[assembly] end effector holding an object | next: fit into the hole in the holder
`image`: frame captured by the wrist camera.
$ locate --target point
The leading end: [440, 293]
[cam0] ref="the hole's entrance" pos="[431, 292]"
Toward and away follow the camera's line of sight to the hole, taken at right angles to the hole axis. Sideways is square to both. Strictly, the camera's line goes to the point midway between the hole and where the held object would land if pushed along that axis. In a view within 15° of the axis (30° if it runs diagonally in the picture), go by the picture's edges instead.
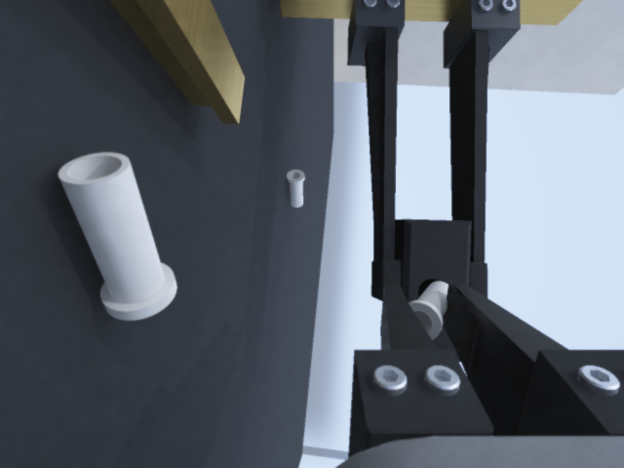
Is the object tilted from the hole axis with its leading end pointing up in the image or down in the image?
Up
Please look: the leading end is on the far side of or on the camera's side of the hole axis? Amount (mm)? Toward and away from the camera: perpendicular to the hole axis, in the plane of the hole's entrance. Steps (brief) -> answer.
Leading end at [440, 293], hole at [431, 292]
Gap along the axis ≈ 9.4 mm
Pushed straight in, it lands at [430, 288]
Its miss has a component of 3.1 px towards the camera
Scale that way ≈ 3.01 px/mm
Offset = 3.1 / 3.01 = 1.0 mm
Final answer: 1.0 mm to the camera's side
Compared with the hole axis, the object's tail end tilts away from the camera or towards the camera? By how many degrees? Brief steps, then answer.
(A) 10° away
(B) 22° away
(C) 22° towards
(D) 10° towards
Leading end at [440, 293]
20 mm back along its center line: [422, 319]
If it were straight, that would be at [467, 307]
The difference has a component of 28.8 px towards the camera
At about 3.83 px/mm, that's 28.8 / 3.83 = 7.5 mm
Its tail end leans asin(7.5 / 20) = 22° that way, so its leading end points away from the camera
Final answer: C
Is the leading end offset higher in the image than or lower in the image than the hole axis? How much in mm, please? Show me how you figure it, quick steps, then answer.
Leading end at [440, 293], hole at [431, 292]
Gap along the axis ≈ 9.4 mm
Pushed straight in, it lands at [430, 288]
Its miss has a component of 2.8 px up in the image
Scale that way ≈ 3.02 px/mm
Offset = 2.8 / 3.02 = 0.9 mm
Final answer: 0.9 mm higher
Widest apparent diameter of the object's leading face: 28 px
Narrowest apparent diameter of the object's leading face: 23 px
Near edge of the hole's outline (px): [419, 286]
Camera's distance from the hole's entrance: 13.6 cm
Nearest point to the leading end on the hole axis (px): [441, 297]
